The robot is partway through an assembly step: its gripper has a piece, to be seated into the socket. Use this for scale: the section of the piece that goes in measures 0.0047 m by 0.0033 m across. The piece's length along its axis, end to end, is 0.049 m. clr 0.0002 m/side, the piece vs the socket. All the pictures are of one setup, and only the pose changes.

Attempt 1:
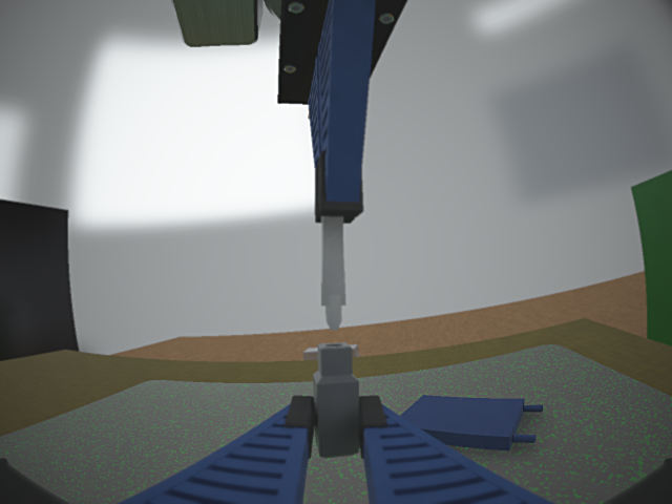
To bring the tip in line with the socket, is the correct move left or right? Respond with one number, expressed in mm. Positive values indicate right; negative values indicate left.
0
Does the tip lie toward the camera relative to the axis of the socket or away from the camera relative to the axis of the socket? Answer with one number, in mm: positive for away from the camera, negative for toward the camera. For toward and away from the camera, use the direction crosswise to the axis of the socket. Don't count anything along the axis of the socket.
0
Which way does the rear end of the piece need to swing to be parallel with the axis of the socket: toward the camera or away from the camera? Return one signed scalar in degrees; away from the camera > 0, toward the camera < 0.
0.5

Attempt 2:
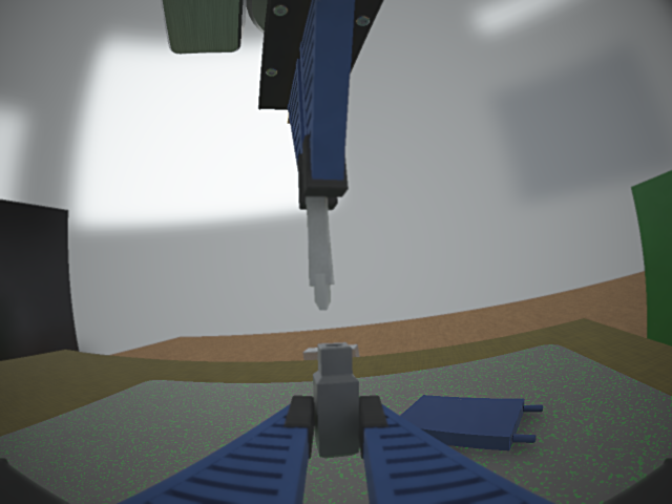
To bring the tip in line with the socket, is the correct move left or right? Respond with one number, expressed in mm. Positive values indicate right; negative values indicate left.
3
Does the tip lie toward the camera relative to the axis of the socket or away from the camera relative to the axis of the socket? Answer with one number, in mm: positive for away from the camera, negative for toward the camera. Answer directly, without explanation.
-2
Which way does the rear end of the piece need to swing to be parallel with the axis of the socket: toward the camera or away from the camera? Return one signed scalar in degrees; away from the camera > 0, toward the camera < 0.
-4.9

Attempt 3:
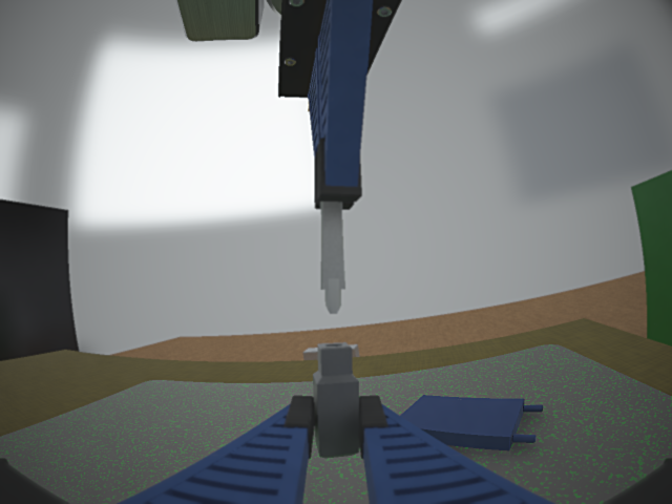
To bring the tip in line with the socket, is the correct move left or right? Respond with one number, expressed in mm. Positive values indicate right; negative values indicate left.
0
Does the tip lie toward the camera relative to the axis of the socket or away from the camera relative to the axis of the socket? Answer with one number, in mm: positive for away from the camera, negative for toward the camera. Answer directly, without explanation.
0
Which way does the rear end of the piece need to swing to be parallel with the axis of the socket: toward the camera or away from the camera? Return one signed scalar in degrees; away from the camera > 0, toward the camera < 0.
0.0

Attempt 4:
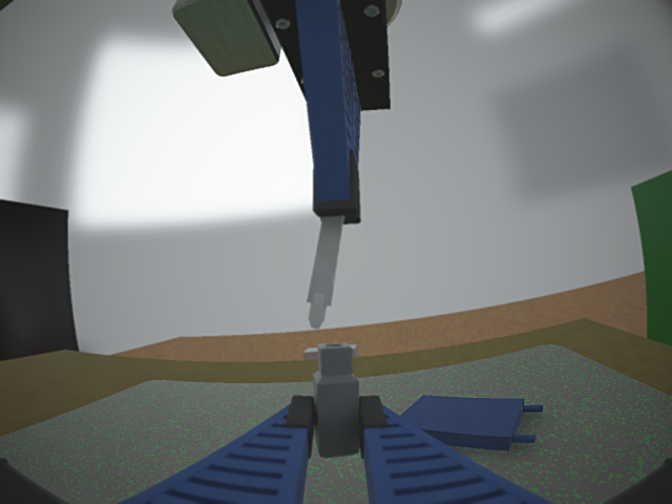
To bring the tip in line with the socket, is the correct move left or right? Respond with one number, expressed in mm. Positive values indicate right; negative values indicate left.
5
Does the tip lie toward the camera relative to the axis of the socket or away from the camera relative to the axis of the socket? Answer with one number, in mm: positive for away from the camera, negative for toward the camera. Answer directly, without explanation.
0
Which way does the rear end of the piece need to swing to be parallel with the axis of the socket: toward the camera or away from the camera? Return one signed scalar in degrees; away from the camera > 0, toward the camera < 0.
0.9
